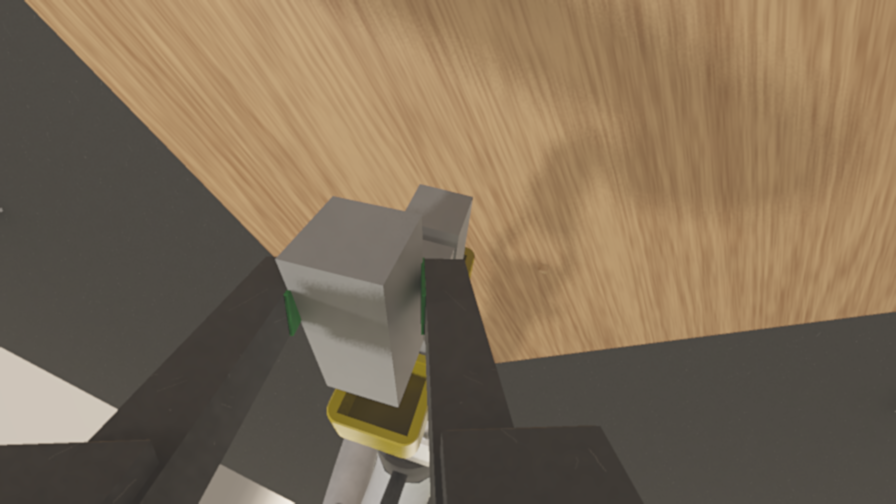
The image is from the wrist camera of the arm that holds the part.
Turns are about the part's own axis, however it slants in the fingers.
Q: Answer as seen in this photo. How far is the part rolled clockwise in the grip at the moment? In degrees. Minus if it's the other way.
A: 19

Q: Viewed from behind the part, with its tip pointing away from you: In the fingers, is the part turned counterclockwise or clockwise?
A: clockwise

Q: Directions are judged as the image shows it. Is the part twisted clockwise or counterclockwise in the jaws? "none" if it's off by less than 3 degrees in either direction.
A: clockwise

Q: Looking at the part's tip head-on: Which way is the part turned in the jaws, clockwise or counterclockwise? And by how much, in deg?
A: counterclockwise, 19 degrees
